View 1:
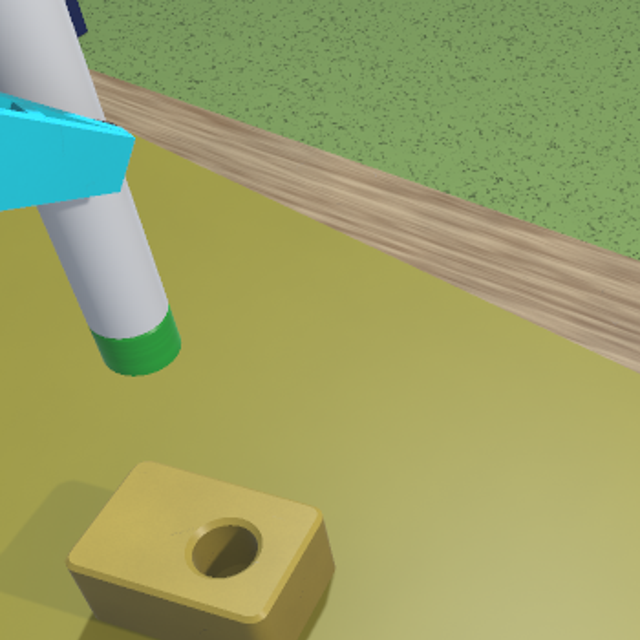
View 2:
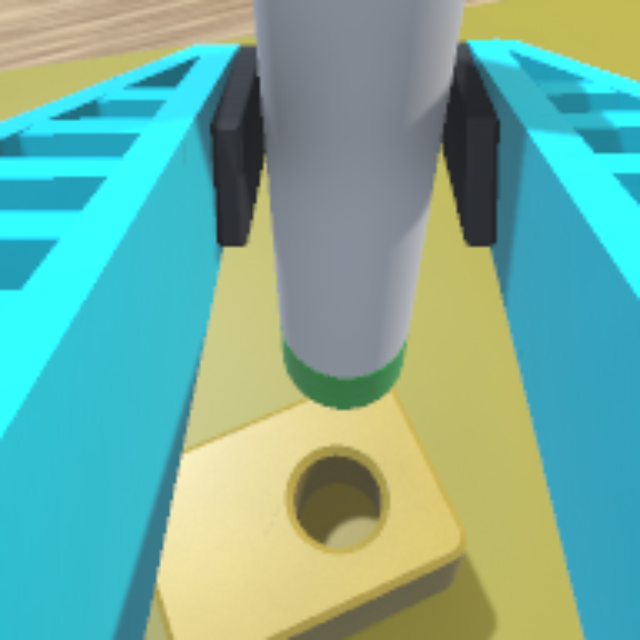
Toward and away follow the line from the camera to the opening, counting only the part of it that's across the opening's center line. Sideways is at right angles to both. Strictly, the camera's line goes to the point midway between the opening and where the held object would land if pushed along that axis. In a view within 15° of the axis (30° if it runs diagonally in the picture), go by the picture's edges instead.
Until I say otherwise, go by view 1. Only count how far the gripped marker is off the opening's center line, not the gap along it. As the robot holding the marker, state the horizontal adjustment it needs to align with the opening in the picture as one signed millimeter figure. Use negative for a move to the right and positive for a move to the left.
-1.4 mm

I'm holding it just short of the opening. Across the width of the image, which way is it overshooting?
To the left.

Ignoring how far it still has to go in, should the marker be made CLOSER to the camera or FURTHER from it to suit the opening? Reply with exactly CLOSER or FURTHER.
FURTHER

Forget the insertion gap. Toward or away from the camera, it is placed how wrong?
Too much toward the camera

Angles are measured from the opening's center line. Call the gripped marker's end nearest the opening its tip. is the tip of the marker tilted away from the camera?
yes
